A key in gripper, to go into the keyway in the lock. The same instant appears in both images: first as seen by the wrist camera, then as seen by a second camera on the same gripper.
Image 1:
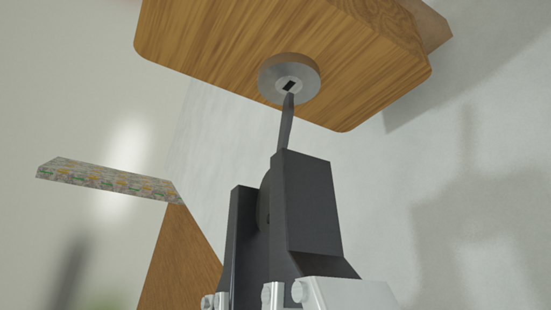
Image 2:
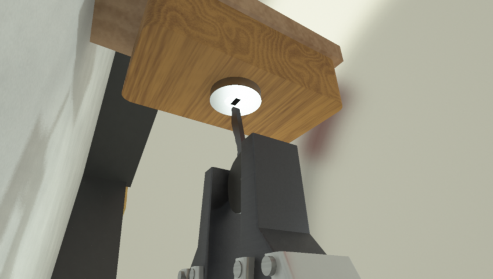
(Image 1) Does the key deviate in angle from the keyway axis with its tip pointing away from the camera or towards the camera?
towards
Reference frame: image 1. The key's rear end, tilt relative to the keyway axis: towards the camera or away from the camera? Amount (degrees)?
away, 13.2°
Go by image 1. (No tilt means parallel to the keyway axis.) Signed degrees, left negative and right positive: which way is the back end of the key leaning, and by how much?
-8.0°
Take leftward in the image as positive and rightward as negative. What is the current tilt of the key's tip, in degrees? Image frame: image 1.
-8.0°
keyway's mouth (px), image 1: (288, 85)
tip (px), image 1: (290, 93)
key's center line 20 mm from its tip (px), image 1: (284, 137)
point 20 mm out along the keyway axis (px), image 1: (289, 123)
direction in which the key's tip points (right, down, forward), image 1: [0.14, -0.95, 0.27]
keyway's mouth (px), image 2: (235, 101)
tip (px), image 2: (234, 108)
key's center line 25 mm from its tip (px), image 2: (240, 143)
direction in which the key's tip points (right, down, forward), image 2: [-0.14, -0.74, 0.66]
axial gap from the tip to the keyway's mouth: 4 mm
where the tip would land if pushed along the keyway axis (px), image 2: (234, 101)
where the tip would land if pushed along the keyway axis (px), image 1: (290, 85)
